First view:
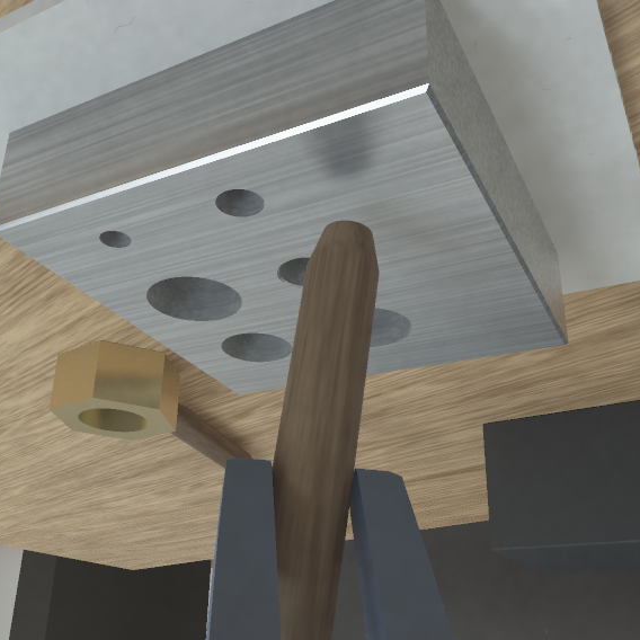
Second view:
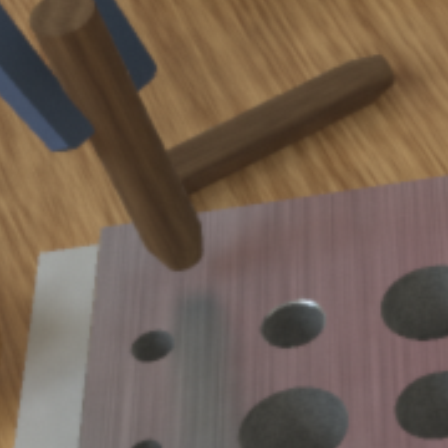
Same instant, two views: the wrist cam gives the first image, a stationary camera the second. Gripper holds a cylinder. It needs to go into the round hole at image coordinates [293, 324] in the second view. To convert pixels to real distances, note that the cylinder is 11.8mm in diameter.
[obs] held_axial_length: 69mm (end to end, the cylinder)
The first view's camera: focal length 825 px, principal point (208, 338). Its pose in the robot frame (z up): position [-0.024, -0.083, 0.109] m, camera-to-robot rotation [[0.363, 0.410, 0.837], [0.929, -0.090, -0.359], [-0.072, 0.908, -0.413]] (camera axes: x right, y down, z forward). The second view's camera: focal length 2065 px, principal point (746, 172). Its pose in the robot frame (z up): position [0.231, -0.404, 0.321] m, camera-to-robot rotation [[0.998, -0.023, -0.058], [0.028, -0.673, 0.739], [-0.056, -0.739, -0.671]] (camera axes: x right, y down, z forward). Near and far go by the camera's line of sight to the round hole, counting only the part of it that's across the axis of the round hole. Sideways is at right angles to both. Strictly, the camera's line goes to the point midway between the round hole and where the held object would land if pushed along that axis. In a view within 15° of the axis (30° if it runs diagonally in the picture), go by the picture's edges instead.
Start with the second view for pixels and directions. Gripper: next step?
Tilt the cylinder's back end 5° right and 5° away from the camera, pivoting on its tip. Shift the cylinder 16 mm right and 21 mm towards the camera. Then slide it straight in.
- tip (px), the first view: (348, 234)
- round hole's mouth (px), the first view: (309, 273)
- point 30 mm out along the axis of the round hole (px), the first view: (306, 415)
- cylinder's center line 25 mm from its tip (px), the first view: (327, 369)
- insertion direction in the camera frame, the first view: [0.07, -0.91, 0.41]
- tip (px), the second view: (183, 255)
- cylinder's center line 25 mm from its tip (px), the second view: (142, 174)
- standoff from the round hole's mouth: 7 mm
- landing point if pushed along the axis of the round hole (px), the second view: (191, 279)
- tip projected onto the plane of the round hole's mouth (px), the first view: (348, 199)

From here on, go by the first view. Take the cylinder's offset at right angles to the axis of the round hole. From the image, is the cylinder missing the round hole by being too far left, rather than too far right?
No

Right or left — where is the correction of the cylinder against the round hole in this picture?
Left
